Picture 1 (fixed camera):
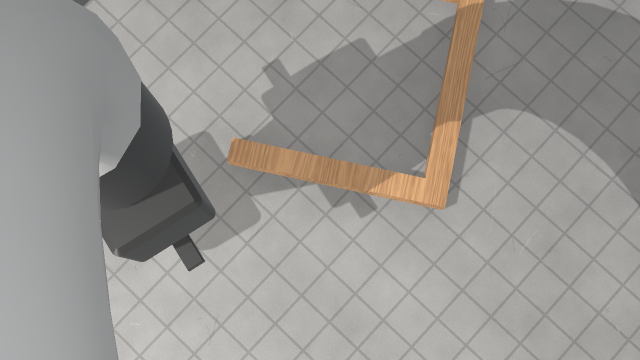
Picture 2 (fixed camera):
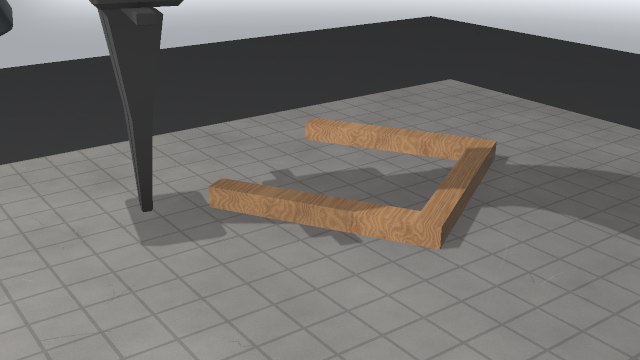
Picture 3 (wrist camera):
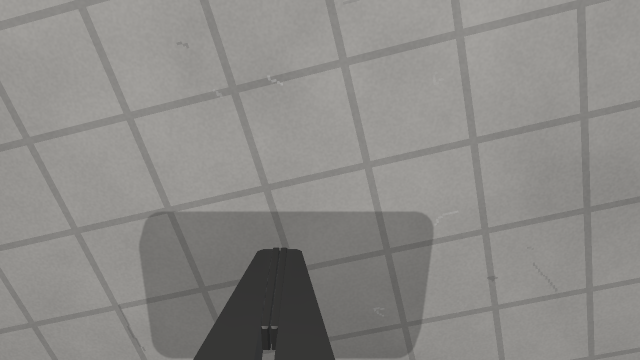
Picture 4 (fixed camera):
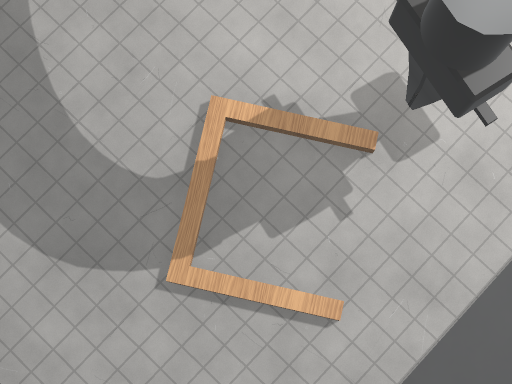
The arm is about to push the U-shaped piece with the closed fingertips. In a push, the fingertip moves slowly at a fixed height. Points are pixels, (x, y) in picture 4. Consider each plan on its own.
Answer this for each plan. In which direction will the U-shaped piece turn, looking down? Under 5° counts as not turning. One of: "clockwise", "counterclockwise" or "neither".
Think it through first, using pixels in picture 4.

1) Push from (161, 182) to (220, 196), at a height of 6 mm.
Center of mass: (250, 201)
Looking along the push, its line passes 1 mm right of the center of mass.
That leaves almost no lever to turn it.
Answer: neither

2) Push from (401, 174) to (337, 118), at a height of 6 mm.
Center of mass: (250, 201)
Looking along the push, its line passes 106 mm right of the center of mass.
Pushing on the right turns it counterclockwise.
Answer: counterclockwise

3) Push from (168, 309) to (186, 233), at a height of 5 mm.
Center of mass: (250, 201)
Looking along the push, its line passes 48 mm left of the center of mass.
Pushing on the left turns it clockwise.
Answer: clockwise

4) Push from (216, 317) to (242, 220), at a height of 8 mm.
Center of mass: (250, 201)
Looking along the push, its line passes 2 mm left of the center of mass.
That leaves almost no lever to turn it.
Answer: neither

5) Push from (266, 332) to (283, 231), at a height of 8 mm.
Center of mass: (250, 201)
Looking along the push, its line passes 32 mm right of the center of mass.
Pushing on the right turns it counterclockwise.
Answer: counterclockwise

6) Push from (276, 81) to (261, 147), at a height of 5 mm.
Center of mass: (250, 201)
Looking along the push, its line passes 2 mm right of the center of mass.
That leaves almost no lever to turn it.
Answer: neither

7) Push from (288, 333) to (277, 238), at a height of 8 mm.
Center of mass: (250, 201)
Looking along the push, its line passes 19 mm right of the center of mass.
Pushing on the right turns it counterclockwise.
Answer: counterclockwise

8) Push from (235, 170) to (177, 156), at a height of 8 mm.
Center of mass: (250, 201)
Looking along the push, its line passes 23 mm right of the center of mass.
Pushing on the right turns it counterclockwise.
Answer: counterclockwise
